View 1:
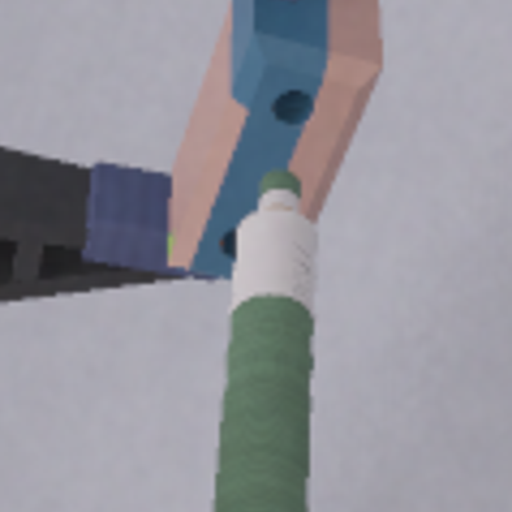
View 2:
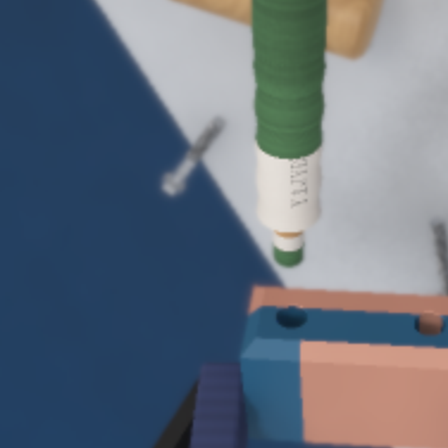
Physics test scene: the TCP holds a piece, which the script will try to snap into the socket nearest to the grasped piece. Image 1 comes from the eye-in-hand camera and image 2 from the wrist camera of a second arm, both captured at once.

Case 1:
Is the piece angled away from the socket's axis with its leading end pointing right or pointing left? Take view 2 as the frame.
Left
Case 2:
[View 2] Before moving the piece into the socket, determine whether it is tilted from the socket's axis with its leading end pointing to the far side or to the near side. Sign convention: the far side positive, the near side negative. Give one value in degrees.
+2.2
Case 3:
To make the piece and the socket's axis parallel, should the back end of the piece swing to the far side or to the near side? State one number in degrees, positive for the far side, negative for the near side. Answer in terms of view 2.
+2.2
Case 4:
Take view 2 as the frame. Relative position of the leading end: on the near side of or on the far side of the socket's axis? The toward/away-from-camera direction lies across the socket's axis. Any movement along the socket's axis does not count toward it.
Near side
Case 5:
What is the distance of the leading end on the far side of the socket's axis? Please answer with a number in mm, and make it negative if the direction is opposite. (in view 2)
-1
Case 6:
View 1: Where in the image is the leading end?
(280, 183)
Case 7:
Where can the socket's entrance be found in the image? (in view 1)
(294, 108)
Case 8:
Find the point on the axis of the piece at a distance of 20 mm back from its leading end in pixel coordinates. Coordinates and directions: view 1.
(270, 340)
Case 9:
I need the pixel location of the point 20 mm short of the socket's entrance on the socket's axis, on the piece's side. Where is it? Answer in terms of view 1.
(296, 246)
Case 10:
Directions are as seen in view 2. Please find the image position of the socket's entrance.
(291, 316)
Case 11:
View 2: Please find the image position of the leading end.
(288, 257)
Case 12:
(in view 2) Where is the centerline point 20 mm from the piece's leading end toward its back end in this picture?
(289, 123)
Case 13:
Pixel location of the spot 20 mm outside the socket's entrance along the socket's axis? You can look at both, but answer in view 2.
(284, 194)
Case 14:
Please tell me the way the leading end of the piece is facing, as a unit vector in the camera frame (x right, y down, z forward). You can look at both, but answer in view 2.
[-0.04, 0.69, 0.73]
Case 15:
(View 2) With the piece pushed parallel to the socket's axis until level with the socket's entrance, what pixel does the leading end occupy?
(292, 323)
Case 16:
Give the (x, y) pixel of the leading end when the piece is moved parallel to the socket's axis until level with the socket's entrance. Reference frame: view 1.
(280, 107)
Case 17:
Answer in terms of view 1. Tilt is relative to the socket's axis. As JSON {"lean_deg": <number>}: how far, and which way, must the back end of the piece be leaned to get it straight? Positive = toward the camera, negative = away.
{"lean_deg": 2.2}
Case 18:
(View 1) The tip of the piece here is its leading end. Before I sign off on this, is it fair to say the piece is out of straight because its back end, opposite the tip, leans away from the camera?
Yes
